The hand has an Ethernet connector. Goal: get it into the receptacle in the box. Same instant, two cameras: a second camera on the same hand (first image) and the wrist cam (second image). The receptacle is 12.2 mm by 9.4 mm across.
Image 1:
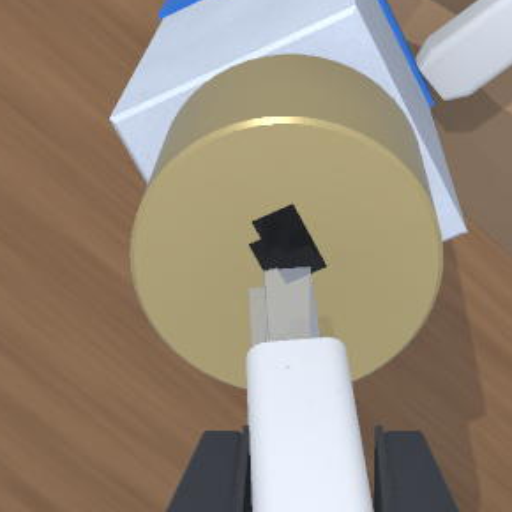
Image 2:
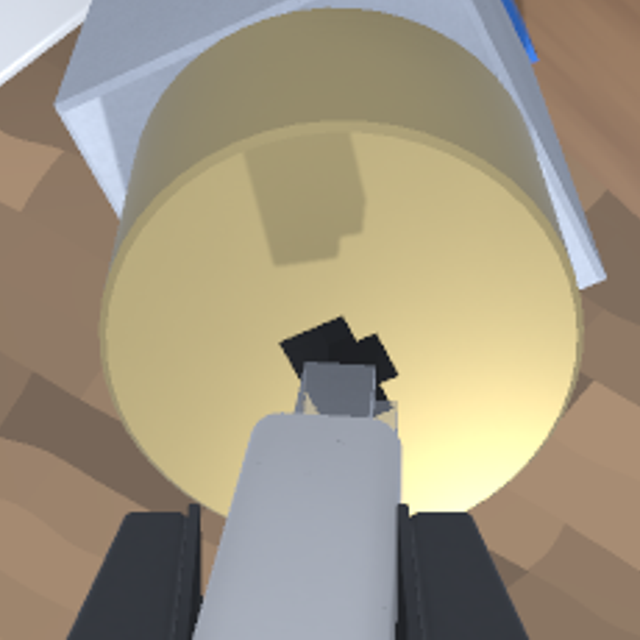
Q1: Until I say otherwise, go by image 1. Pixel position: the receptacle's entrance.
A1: [289, 244]
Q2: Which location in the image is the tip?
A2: [287, 297]
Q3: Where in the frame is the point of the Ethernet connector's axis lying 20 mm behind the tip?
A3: [299, 415]
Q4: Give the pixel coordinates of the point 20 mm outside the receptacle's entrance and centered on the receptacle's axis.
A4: [285, 323]
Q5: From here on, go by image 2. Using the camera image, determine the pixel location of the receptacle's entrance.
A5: [336, 375]
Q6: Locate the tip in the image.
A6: [339, 422]
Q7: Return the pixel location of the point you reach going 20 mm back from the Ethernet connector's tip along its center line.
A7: [320, 542]
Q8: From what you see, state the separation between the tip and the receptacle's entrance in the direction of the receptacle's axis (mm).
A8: 10 mm
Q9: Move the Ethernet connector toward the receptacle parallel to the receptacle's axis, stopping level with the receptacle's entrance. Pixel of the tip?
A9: [337, 354]
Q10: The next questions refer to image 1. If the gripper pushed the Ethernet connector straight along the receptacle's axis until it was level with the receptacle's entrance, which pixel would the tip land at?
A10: [289, 258]
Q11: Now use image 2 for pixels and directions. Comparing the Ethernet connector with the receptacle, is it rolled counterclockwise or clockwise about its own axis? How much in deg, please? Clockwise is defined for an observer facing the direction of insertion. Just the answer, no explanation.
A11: clockwise, 26 deg
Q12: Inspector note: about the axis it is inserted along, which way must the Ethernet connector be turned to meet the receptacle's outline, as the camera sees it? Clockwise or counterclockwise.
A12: counterclockwise
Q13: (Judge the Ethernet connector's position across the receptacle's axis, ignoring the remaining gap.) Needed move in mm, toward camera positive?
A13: -3 mm
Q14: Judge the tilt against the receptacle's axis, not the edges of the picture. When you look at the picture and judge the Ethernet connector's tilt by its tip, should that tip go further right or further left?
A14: The tip should go further left.
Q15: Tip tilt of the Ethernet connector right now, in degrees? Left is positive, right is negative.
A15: -6°
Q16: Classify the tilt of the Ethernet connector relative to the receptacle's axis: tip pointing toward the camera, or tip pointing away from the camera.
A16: away
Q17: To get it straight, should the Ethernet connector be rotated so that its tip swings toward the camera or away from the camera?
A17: Toward the camera
